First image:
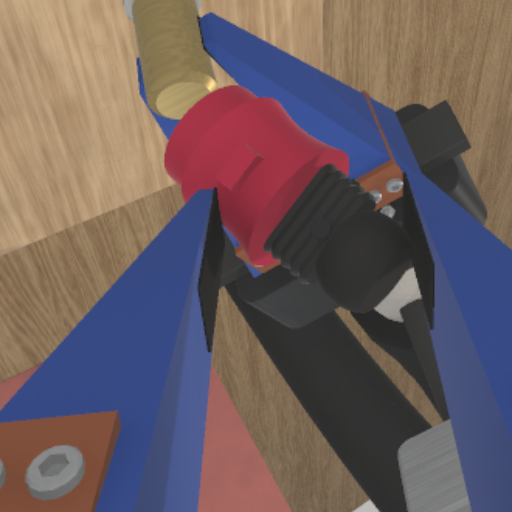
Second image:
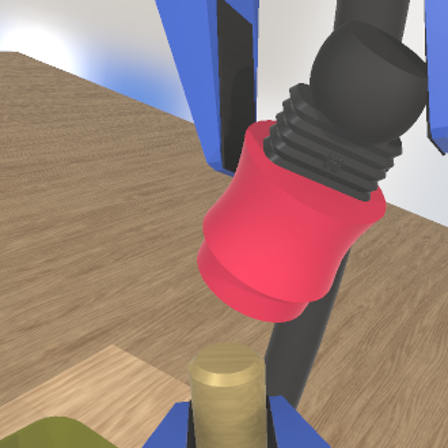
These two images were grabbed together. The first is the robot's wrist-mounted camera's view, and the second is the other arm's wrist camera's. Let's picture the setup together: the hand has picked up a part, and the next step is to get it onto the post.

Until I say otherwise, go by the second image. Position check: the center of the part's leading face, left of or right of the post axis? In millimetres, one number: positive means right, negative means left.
7
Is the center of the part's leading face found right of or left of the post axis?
Right
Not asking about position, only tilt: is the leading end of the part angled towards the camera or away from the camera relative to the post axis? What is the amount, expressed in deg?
Away, 16°
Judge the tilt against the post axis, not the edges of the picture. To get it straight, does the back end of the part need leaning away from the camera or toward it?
Away from the camera
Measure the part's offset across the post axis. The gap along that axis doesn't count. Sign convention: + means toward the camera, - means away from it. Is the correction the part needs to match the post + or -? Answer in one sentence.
The correction is +.
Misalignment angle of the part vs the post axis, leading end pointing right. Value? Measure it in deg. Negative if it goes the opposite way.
-26
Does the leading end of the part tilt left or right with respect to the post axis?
Left
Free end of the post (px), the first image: (184, 101)
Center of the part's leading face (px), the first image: (210, 133)
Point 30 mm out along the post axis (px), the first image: (205, 196)
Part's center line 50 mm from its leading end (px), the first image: (372, 267)
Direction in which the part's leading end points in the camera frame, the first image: [-0.75, -0.54, 0.37]
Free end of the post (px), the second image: (226, 357)
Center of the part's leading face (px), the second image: (252, 278)
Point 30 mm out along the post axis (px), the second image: (218, 232)
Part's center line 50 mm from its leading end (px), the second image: (376, 71)
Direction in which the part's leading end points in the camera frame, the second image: [-0.44, 0.64, 0.63]
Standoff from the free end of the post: 18 mm
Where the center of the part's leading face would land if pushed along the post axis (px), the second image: (255, 347)
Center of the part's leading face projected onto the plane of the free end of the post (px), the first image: (197, 79)
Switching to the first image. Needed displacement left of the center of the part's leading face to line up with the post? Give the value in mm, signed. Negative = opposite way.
4
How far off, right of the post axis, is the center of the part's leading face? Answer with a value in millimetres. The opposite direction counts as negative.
4
